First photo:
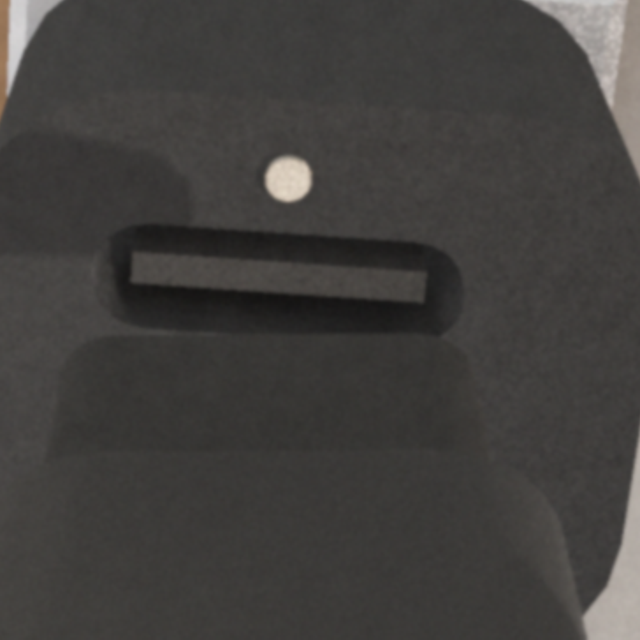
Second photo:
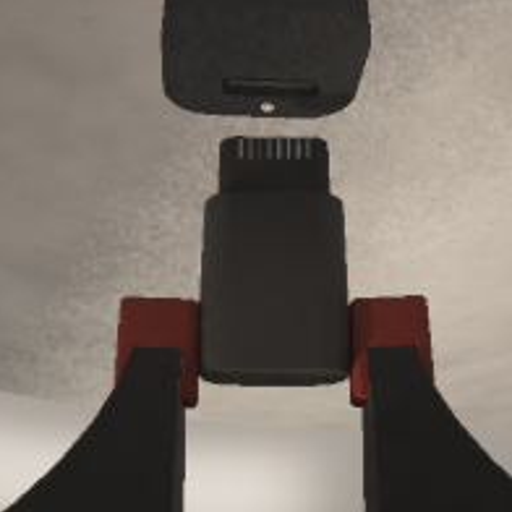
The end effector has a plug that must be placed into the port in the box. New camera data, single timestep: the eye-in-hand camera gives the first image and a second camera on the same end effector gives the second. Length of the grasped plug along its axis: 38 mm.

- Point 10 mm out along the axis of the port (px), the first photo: (279,403)
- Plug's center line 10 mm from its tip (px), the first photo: (268,545)
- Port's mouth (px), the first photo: (278,285)
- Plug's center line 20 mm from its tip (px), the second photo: (274,261)
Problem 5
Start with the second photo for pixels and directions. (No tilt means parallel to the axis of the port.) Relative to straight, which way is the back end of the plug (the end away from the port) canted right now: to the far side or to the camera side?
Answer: Camera side
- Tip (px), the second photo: (274,144)
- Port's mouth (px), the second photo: (270,88)
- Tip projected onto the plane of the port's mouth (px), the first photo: (267,267)
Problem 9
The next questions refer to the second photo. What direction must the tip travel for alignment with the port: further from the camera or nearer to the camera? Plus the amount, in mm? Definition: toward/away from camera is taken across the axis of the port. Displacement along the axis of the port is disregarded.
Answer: 1 mm nearer
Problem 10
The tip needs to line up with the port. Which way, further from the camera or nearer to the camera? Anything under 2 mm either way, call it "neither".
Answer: neither
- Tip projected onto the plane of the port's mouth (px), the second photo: (273,91)
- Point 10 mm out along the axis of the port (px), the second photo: (270,141)
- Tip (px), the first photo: (267,385)
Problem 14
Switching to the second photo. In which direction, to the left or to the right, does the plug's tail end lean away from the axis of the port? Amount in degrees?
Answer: 1 deg left
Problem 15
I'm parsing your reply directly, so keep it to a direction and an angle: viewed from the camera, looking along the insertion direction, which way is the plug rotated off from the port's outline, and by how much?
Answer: counterclockwise 4°
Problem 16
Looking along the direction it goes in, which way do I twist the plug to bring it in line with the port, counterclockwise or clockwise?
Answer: Twist it 4° clockwise.
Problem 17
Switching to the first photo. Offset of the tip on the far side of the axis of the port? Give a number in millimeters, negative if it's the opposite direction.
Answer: -1
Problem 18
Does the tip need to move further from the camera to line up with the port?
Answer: Yes
